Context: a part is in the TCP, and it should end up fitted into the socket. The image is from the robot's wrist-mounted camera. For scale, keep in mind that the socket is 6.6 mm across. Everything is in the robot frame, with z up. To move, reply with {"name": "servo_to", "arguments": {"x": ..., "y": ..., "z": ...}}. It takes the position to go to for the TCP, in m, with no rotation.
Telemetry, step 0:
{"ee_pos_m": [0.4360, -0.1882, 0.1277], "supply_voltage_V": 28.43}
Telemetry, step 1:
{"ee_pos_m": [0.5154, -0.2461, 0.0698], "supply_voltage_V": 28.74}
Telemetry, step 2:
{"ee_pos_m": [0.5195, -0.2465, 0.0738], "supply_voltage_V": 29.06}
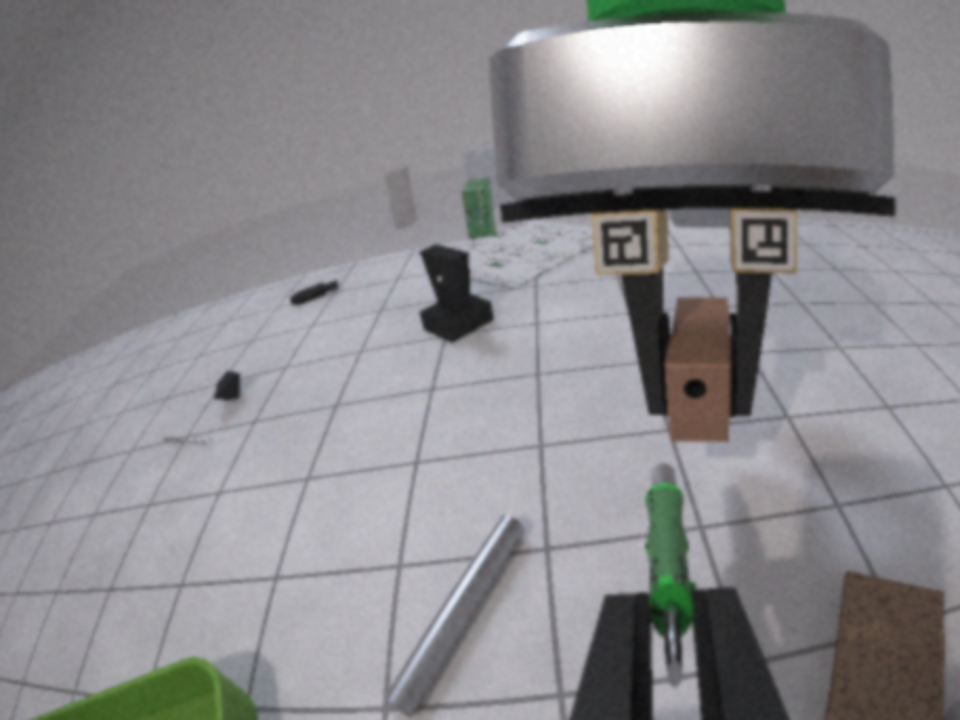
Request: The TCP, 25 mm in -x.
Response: {"name": "servo_to", "arguments": {"x": 0.4945, "y": -0.2465, "z": 0.0738}}
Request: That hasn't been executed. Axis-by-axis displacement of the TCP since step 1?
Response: [0.0041, -0.0004, 0.0040]
